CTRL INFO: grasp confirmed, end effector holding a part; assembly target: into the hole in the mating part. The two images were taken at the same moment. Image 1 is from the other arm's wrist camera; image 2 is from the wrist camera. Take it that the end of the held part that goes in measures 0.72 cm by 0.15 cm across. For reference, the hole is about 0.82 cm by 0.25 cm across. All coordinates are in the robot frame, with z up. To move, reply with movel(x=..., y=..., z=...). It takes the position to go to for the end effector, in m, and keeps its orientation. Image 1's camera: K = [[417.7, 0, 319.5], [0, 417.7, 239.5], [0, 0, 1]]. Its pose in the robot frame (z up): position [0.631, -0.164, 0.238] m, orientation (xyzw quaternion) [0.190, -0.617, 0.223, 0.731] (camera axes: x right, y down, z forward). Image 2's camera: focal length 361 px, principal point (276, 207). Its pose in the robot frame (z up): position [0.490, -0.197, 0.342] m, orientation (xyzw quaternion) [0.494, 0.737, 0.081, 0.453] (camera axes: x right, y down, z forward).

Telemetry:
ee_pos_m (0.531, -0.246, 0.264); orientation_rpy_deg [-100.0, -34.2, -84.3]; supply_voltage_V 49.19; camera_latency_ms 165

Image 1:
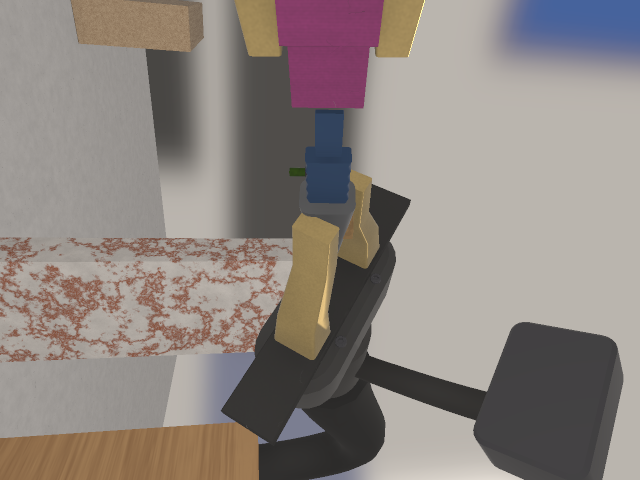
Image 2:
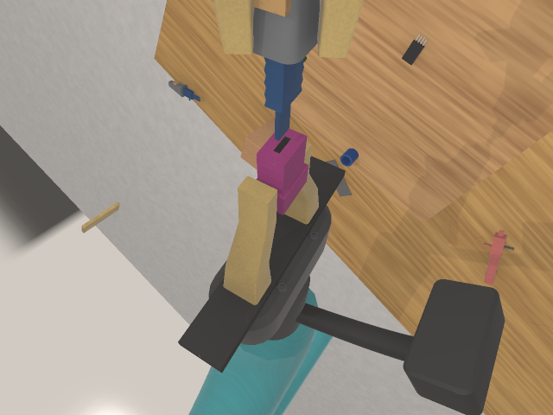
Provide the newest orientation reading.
[-100.0, -34.2, -84.3]

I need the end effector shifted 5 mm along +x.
movel(x=0.536, y=-0.246, z=0.264)

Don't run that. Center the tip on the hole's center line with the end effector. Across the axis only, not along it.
movel(x=0.531, y=-0.246, z=0.264)
